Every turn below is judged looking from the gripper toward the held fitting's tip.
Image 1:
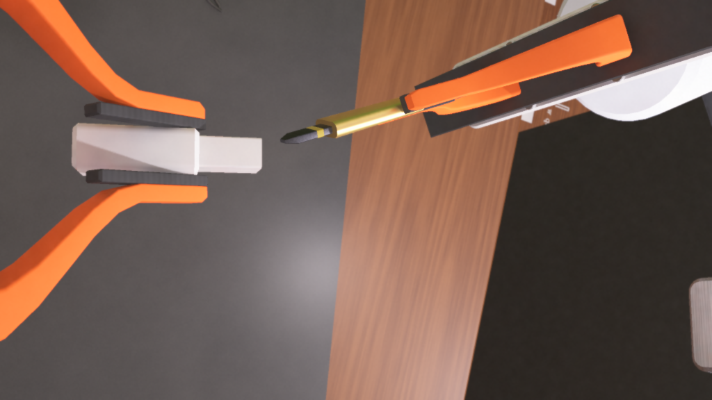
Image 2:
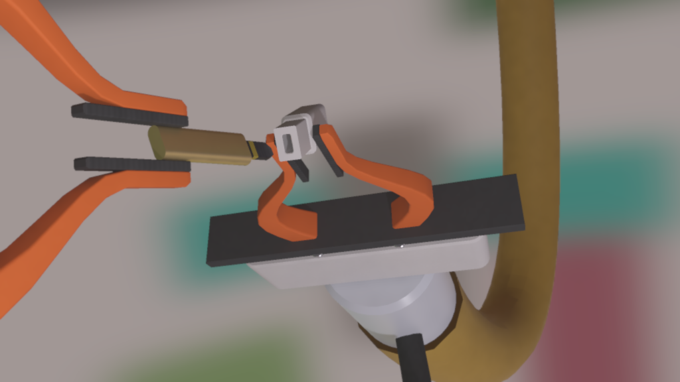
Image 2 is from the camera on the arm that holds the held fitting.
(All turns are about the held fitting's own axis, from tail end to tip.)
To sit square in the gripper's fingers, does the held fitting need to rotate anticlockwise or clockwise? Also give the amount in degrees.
clockwise, 21°
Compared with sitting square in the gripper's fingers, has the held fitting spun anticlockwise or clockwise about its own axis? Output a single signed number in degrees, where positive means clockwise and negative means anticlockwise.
-21
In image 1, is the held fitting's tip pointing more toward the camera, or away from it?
toward
